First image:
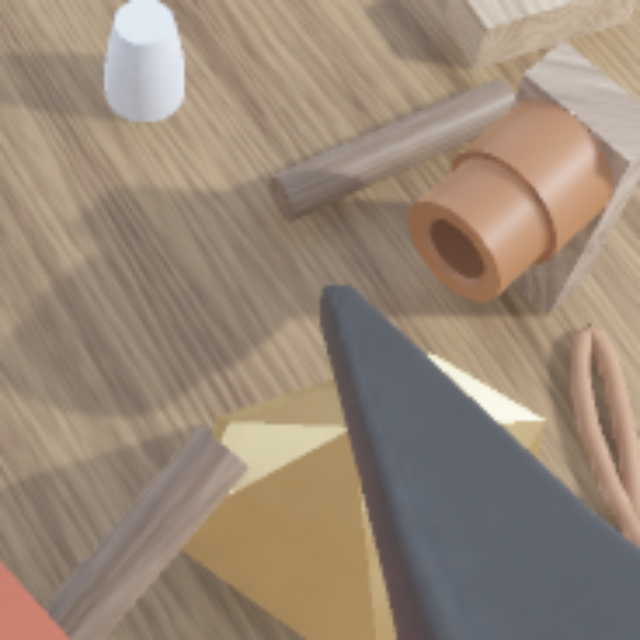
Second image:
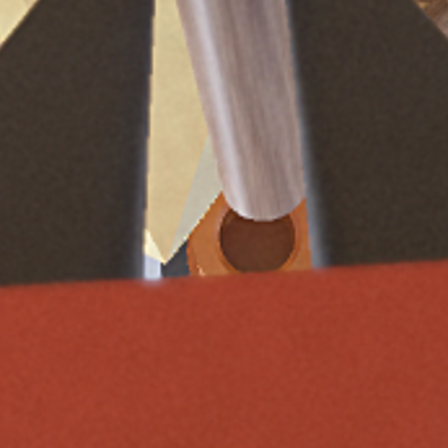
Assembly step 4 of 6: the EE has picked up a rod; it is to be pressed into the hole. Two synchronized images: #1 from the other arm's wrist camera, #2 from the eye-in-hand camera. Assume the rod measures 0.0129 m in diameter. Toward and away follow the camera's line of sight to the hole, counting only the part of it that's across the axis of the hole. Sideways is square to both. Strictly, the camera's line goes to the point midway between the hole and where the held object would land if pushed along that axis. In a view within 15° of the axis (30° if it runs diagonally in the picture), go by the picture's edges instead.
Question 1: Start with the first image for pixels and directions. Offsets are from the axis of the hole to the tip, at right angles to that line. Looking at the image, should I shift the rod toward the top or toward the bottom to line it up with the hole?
Shift it toward the bottom of the image.
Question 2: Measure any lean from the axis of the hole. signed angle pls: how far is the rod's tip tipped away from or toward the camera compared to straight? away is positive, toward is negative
-15°
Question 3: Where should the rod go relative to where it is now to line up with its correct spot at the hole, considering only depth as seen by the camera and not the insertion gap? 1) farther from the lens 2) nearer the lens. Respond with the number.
1
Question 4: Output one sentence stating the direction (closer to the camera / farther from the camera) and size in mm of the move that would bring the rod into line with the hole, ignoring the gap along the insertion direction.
Move it 3 mm farther from the camera.
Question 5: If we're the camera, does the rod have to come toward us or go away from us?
away from us
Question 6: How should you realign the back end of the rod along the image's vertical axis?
Tilt it up
